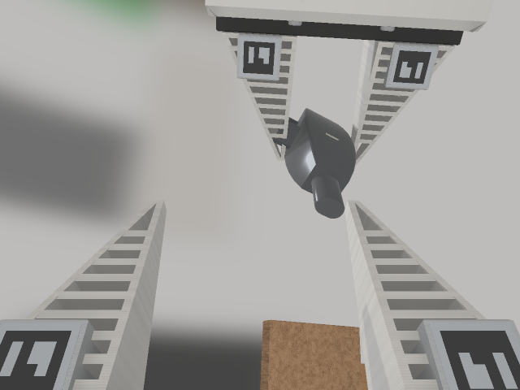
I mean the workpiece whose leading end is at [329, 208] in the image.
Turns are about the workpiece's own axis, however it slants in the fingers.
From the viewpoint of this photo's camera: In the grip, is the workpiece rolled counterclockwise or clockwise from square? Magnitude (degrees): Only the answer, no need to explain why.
23.8° clockwise
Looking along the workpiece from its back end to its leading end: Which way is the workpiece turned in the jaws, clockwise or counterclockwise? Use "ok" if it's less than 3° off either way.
counterclockwise
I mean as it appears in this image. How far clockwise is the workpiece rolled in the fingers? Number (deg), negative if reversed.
23.8
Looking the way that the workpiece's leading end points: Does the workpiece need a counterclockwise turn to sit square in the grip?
no
